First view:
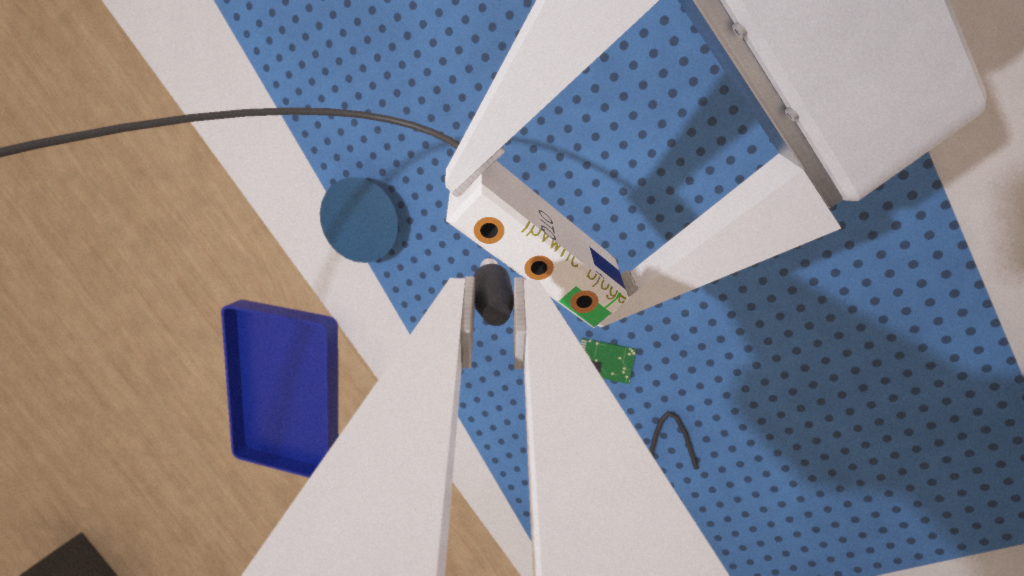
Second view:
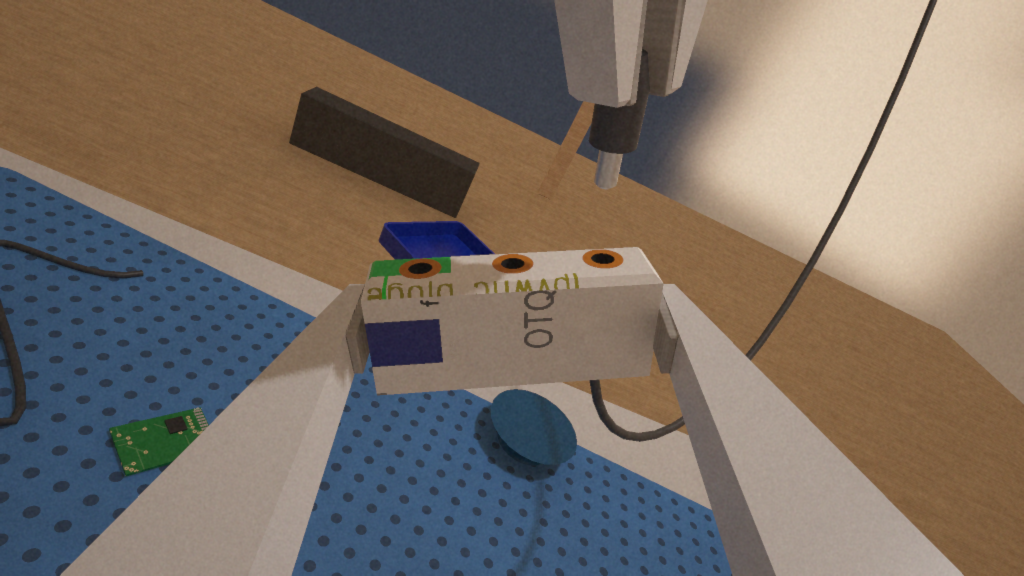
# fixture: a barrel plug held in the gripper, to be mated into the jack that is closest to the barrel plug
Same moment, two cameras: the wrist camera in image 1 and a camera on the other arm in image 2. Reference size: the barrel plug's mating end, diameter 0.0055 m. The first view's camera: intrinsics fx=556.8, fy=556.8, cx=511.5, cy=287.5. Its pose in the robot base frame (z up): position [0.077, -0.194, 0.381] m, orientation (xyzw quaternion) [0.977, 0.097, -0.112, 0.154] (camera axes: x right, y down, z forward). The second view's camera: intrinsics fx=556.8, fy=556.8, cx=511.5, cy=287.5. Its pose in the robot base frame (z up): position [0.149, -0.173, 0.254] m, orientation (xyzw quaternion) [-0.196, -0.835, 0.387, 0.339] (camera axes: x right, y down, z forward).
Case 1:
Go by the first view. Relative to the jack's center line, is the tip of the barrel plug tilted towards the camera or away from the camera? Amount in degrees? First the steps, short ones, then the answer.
Tip at (488, 265)
30 mm back along its center line: (496, 312)
If it were straight, that would be at (488, 327)
The difference has a component of 14.0 px towards the camera
At about 2.93 px/mm, that's 14.0 / 2.93 = 4.8 mm
Its tail end leans asin(4.8 / 30) = 9° that way, so its tip points away from the camera
Answer: 9° away

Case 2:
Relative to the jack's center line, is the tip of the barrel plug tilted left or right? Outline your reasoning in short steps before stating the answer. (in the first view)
Tip at (488, 265)
30 mm back along its center line: (496, 312)
If it were straight, that would be at (488, 327)
The difference has a component of 7.2 px right
At about 3.76 px/mm, that's 7.2 / 3.76 = 1.9 mm
Its tail end leans asin(1.9 / 30) = 4° that way, so its tip points left
Answer: Left

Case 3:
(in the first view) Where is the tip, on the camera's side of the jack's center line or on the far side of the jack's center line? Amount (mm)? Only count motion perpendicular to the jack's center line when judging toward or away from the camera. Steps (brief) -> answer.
The first view: tip at (488, 265), jack at (489, 230)
The second view: tip at (604, 185), jack at (602, 258)
Let g be the gap along the axis, d the offset away from the first view's camera, and s the offset to the right in the first view
s ≈ 0.0 mm
In the first view it looks 10.8 mm out along the axis: 0.5 g + 0.87 d = 10.8
In the second view it looks 17.7 mm out along the axis: 0.89 g + 0.25 d - 0.38 s = 17.7
Solving: g = 19.6 mm, d = 1.2 mm
Answer: 1.2 mm to the far side

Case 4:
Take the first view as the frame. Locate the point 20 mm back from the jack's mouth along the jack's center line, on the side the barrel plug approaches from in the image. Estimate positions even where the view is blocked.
(489, 262)

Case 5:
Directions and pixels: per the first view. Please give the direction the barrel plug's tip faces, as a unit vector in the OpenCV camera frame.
[-0.10, -0.45, 0.89]

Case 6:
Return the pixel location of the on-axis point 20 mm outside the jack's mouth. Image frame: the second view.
(609, 184)

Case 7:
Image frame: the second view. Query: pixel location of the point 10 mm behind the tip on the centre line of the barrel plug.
(612, 146)

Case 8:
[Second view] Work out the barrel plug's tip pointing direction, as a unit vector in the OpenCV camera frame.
[-0.06, 0.77, 0.64]

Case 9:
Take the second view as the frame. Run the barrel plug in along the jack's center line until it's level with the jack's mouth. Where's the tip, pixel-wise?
(598, 257)

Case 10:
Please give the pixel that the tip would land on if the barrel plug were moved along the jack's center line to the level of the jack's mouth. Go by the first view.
(488, 233)

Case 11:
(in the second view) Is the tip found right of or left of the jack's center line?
Left

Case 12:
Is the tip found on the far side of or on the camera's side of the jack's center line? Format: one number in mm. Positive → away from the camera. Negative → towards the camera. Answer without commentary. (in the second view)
0.7
